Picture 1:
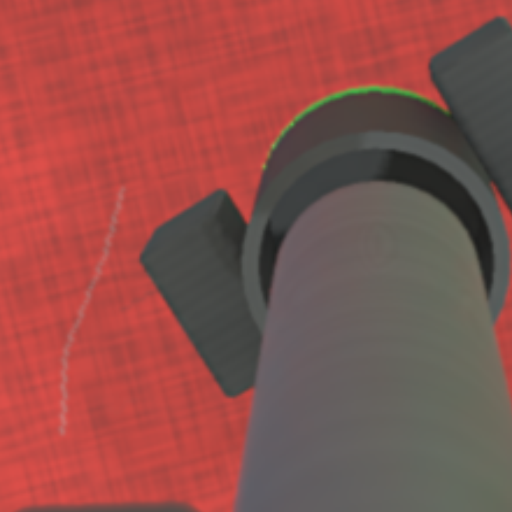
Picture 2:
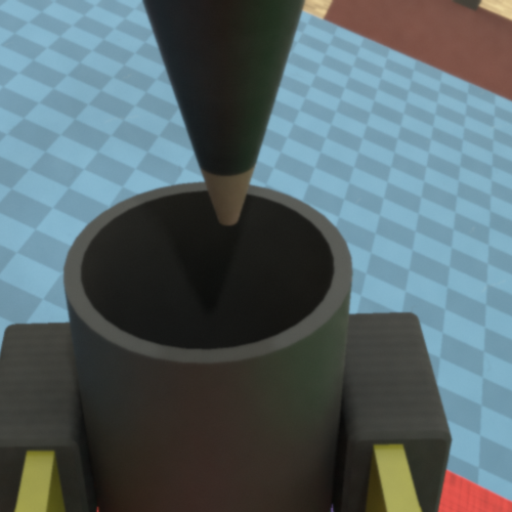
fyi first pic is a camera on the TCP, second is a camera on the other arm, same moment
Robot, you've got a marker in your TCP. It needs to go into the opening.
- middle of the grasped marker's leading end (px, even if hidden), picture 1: (375, 224)
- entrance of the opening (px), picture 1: (375, 265)
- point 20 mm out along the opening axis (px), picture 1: (377, 316)
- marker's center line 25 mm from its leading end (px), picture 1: (376, 287)
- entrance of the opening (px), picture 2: (205, 262)
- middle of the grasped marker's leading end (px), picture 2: (228, 219)
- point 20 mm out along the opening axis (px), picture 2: (198, 33)
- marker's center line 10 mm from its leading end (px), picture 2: (226, 113)
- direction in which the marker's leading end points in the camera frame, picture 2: [0.09, 0.75, 0.66]
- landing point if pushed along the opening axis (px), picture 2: (228, 236)
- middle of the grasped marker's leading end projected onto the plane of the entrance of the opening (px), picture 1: (374, 220)

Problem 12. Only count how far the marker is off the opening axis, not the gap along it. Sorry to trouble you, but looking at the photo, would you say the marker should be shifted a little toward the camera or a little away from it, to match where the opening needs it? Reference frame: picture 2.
toward

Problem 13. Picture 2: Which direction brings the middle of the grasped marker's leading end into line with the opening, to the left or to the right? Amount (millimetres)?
1.9 mm left

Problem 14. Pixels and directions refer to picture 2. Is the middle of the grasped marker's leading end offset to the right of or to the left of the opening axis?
right

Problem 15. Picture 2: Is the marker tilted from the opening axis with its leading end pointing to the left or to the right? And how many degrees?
0 degrees
